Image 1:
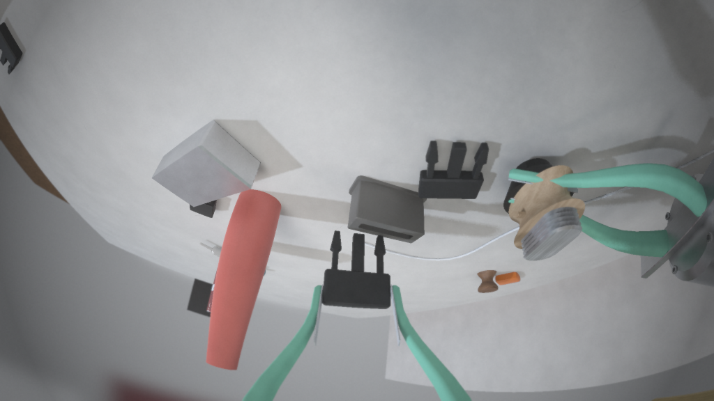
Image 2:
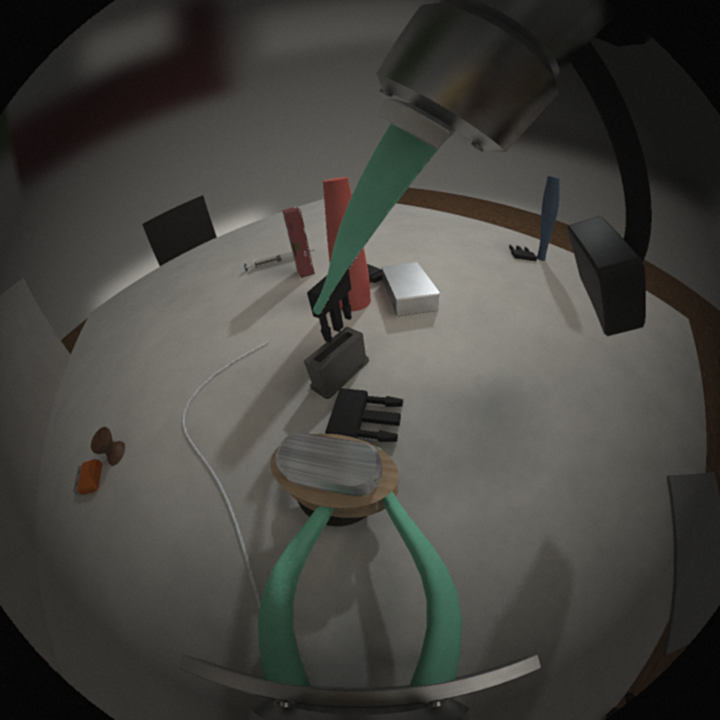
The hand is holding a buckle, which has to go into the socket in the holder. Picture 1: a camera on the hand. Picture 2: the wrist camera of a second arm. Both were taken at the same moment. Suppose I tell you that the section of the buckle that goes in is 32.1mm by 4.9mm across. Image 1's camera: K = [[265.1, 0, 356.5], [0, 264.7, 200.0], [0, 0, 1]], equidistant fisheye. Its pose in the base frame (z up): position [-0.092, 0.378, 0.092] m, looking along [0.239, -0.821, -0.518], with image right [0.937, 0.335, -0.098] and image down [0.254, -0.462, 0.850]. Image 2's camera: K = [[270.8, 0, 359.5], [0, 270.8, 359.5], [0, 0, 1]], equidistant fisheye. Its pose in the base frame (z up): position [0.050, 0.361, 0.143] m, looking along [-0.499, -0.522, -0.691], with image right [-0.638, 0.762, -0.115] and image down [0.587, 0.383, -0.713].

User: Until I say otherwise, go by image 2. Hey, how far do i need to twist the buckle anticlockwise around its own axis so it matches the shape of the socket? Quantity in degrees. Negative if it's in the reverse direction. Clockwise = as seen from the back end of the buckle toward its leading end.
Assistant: -9.1

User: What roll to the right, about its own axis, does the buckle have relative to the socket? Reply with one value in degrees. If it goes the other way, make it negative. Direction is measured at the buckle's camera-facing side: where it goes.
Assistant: 9.1

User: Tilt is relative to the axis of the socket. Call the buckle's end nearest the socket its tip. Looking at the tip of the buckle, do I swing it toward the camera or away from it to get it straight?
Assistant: Toward

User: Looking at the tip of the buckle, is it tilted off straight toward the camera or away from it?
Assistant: Away

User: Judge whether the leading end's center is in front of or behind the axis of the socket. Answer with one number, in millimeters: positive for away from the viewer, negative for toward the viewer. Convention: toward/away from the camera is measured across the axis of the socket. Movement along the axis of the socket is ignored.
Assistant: 15.3

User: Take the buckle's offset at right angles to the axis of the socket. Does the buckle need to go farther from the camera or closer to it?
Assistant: Closer to the camera, by 15.3 mm.

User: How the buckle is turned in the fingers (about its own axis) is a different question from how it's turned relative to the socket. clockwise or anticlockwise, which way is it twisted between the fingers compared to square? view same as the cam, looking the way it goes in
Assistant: clockwise

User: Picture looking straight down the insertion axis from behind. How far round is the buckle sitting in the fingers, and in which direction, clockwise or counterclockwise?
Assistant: 10.7° clockwise
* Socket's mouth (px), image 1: (386, 231)
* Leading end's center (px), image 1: (358, 235)
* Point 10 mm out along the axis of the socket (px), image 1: (385, 247)
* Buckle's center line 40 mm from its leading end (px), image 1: (356, 301)
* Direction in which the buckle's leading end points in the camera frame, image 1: [0.03, -0.83, 0.56]
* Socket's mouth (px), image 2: (333, 346)
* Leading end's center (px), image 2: (338, 328)
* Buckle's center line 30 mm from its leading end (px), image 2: (331, 294)
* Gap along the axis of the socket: 2.0 mm
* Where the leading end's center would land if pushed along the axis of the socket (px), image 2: (339, 331)
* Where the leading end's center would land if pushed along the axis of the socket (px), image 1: (358, 231)

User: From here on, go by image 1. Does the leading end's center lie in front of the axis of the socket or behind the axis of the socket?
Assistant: Behind
